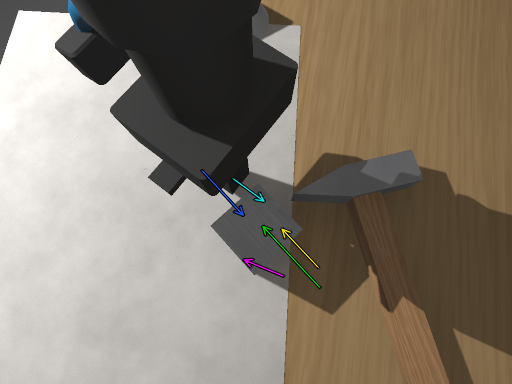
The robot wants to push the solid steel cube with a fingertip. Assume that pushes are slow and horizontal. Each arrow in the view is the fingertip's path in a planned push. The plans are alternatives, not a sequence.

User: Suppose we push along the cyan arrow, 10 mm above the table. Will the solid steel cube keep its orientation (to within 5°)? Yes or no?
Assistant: No

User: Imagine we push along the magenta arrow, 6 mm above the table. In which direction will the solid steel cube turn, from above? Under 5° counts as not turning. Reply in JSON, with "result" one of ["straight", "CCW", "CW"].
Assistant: {"result": "CW"}
